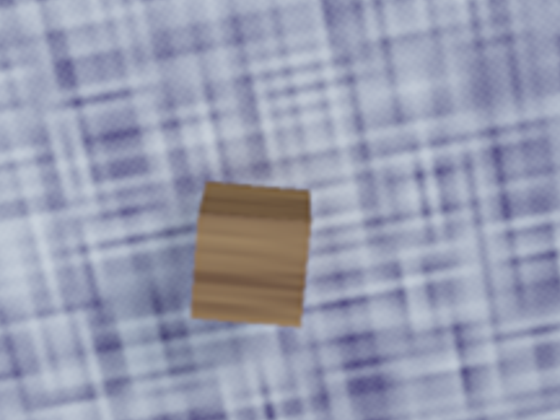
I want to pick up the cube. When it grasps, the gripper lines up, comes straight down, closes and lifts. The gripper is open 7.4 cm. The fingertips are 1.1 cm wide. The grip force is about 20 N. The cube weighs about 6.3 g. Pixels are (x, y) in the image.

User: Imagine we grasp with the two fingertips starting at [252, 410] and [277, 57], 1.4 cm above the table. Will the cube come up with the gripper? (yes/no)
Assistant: yes
